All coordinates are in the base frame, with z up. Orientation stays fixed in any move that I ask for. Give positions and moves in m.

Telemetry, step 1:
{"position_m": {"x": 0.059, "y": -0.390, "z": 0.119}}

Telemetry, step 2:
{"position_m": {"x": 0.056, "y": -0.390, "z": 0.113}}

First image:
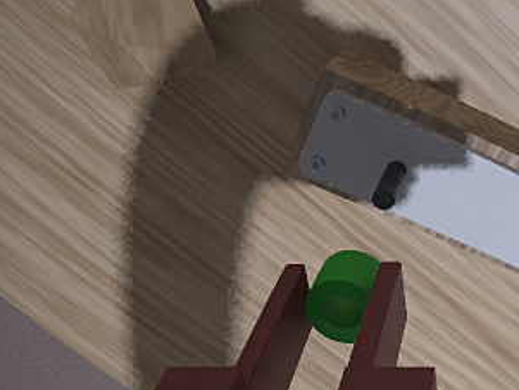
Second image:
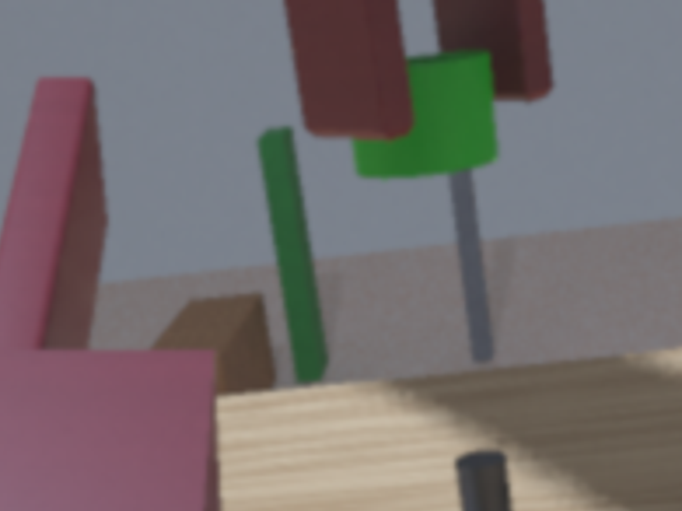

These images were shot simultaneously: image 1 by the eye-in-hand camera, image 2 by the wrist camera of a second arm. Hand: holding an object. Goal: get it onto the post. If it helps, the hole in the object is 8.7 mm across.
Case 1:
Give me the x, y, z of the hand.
{"x": 0.056, "y": -0.390, "z": 0.113}

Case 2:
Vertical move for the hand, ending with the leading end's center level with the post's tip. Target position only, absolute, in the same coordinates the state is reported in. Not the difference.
{"x": 0.056, "y": -0.390, "z": 0.078}

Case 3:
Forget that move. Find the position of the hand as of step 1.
{"x": 0.059, "y": -0.390, "z": 0.119}
